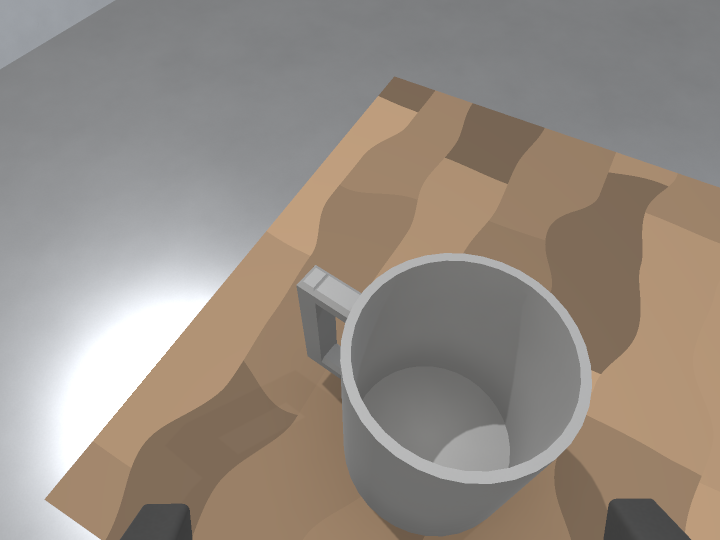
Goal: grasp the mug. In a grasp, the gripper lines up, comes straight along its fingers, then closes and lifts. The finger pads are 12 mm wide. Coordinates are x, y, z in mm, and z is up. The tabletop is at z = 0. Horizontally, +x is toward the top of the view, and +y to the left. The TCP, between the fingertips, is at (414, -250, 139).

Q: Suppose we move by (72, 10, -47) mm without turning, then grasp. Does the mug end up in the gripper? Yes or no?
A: Yes

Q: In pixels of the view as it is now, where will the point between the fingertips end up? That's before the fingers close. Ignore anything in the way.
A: (354, 325)
